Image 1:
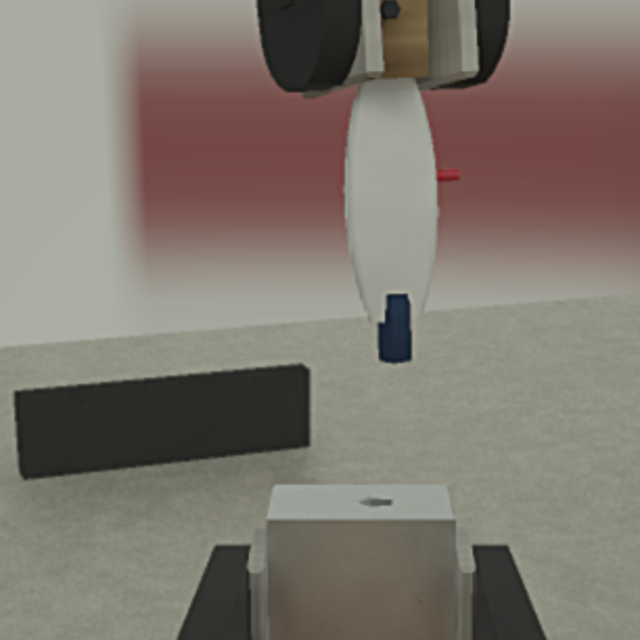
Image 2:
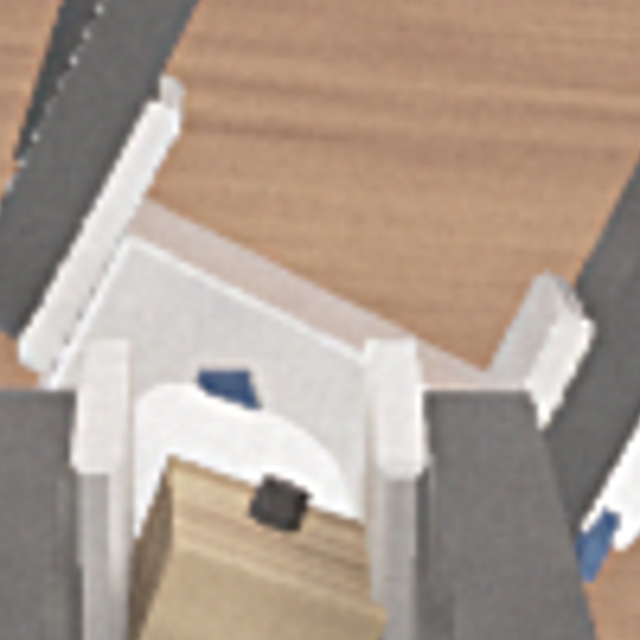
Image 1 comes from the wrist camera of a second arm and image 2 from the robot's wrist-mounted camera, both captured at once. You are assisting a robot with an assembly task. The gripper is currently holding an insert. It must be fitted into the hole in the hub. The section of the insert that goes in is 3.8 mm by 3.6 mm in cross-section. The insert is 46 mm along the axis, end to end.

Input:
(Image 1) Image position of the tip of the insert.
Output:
(396, 360)
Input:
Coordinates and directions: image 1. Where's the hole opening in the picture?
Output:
(376, 501)
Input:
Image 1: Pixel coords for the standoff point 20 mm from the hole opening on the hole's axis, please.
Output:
(376, 328)
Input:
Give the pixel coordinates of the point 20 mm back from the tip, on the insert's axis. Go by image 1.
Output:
(390, 174)
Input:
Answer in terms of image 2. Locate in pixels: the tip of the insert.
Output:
(223, 401)
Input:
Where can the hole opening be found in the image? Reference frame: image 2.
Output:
(230, 424)
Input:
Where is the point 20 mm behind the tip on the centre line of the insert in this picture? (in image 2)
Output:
(235, 495)
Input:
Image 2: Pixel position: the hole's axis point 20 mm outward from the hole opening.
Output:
(228, 503)
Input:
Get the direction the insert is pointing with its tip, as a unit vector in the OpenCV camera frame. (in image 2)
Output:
[-0.03, -0.14, 0.99]
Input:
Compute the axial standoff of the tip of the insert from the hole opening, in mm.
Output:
17.0
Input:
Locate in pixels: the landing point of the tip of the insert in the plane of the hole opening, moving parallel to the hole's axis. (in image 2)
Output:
(225, 341)
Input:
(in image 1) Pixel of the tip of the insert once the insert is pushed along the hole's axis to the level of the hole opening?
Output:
(395, 510)
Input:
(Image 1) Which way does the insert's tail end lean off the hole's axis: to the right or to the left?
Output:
Left
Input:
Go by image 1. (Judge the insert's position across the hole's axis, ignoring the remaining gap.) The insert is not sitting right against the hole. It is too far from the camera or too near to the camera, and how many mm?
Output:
Too near to the camera, by 3.5 mm.
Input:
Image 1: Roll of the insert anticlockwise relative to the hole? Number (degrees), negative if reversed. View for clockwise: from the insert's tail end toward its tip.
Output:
7
